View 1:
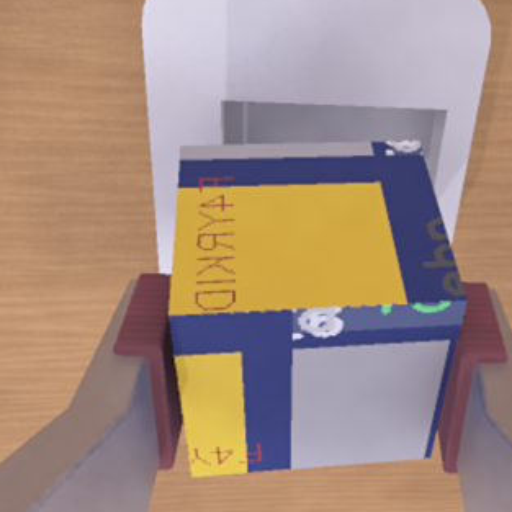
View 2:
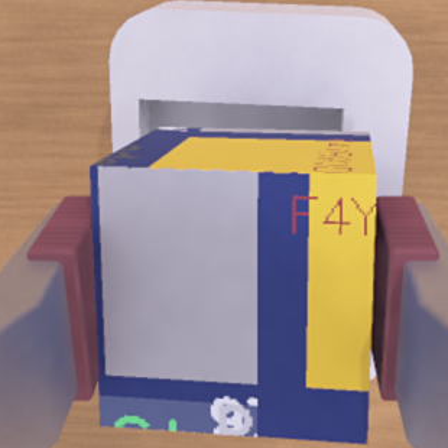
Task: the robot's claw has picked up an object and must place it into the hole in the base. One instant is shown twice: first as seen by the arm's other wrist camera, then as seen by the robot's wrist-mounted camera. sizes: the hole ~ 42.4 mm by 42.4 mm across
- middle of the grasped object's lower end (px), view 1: (300, 230)
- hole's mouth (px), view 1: (328, 199)
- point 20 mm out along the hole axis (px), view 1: (334, 261)
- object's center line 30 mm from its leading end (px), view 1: (313, 358)
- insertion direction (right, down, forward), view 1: [-0.09, -0.58, 0.81]
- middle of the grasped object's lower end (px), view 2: (262, 231)
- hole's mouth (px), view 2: (238, 200)
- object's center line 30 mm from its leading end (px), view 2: (238, 288)
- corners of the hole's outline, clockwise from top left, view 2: (138, 99), (344, 108), (332, 294), (143, 283)
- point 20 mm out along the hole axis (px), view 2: (226, 239)
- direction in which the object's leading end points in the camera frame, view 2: [0.11, -0.17, 0.98]
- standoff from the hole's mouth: 12.5 mm
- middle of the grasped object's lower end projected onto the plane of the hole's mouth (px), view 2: (267, 207)
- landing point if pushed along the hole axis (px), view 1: (298, 193)
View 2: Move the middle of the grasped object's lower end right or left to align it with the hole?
left
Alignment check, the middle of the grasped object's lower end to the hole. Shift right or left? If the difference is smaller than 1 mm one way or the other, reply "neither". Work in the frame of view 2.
left
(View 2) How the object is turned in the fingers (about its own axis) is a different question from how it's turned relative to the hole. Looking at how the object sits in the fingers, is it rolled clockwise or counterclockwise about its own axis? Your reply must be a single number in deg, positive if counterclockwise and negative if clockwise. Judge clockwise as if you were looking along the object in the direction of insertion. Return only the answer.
0
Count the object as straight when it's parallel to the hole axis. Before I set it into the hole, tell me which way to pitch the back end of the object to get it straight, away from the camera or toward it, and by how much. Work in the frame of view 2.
Away from the camera by 6°
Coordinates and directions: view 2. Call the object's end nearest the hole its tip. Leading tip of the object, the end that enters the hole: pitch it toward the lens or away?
Toward the lens
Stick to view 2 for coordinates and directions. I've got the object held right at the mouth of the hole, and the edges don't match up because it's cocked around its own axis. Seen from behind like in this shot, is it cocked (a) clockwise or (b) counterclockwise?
b
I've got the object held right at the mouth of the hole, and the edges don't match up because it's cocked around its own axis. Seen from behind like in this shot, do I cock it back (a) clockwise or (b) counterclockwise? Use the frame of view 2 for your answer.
a
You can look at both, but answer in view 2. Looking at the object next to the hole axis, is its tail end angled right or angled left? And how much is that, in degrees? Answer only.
left, 4°
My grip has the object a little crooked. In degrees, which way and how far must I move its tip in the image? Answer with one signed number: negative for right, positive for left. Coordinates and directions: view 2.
4°
